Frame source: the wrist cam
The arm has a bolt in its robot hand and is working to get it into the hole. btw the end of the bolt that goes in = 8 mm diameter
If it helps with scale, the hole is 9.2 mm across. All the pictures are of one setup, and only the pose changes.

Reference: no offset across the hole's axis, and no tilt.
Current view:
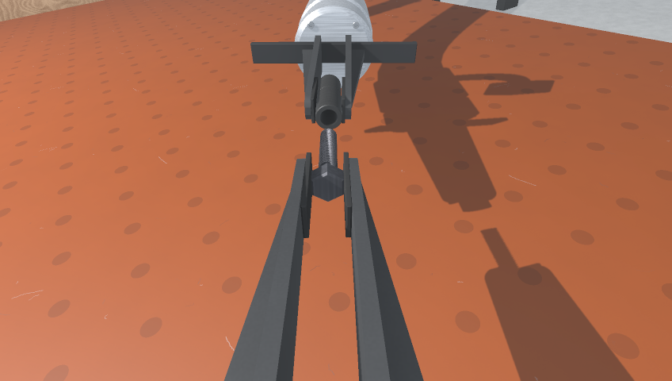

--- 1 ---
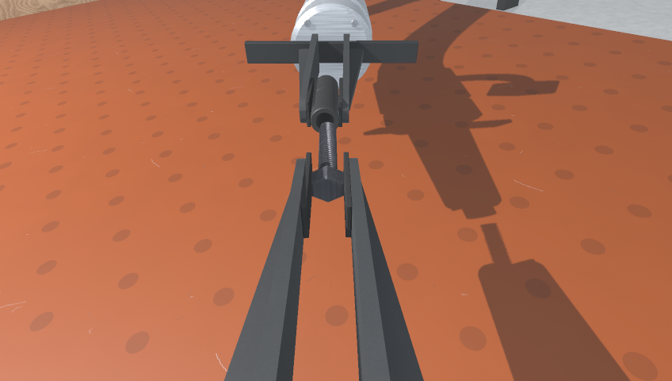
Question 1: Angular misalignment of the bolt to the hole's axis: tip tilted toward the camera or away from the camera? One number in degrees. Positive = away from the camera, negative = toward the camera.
-7
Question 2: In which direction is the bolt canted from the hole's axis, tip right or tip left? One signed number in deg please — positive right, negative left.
-1
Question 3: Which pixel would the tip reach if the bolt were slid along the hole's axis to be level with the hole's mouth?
[328, 121]

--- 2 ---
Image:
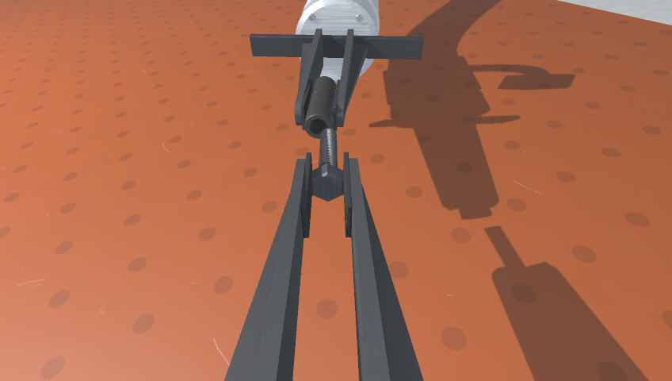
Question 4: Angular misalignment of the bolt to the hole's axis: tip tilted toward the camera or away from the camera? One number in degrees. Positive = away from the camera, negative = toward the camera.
+4
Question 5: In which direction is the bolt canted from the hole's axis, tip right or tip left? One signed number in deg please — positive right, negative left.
-3
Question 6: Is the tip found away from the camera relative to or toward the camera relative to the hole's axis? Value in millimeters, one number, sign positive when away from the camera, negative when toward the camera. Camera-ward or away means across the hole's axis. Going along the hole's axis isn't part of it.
-2.1
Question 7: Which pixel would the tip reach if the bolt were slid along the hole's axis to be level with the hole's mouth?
[329, 125]

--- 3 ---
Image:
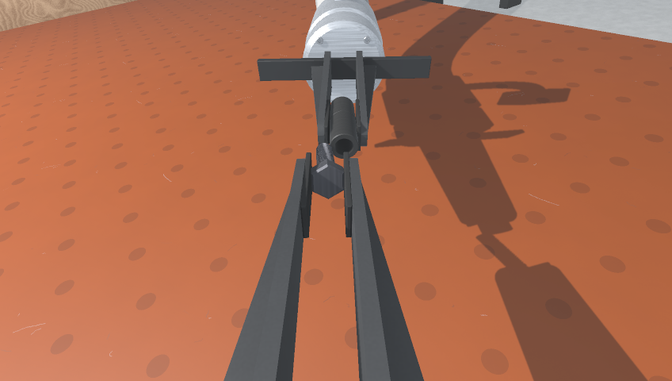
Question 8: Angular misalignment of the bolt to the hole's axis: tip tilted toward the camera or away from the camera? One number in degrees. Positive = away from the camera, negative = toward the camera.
+14
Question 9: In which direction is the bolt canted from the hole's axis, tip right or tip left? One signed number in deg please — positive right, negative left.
-3
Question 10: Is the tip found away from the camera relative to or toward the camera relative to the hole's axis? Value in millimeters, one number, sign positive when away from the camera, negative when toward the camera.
+1.2
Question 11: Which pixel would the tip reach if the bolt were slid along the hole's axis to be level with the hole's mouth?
[324, 149]

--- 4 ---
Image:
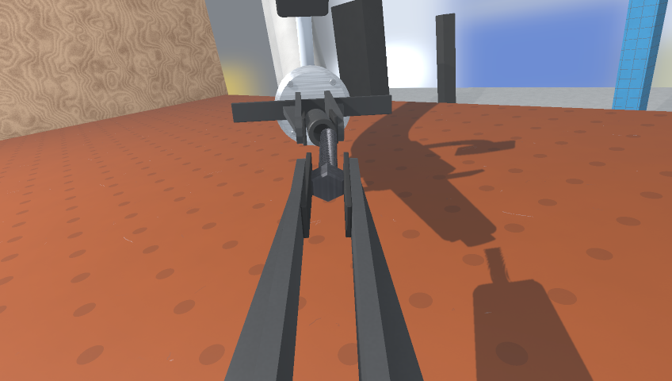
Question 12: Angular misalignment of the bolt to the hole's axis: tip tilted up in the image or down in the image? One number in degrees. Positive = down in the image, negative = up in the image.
-18
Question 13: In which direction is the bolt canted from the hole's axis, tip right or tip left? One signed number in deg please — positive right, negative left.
+6
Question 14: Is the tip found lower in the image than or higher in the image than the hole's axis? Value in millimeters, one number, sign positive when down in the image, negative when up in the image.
-0.1
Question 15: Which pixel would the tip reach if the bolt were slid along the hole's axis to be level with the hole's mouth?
[326, 132]

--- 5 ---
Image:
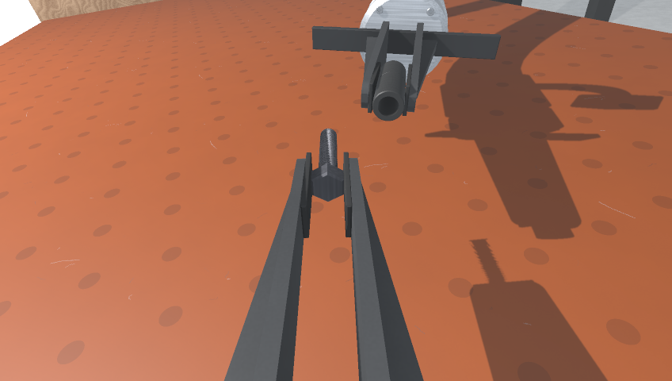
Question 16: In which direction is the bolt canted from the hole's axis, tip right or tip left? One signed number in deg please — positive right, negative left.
-10
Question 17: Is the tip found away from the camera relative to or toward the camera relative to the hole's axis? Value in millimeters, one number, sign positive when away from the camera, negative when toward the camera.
+21.7
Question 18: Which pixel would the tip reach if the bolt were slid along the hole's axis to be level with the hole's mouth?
[328, 134]
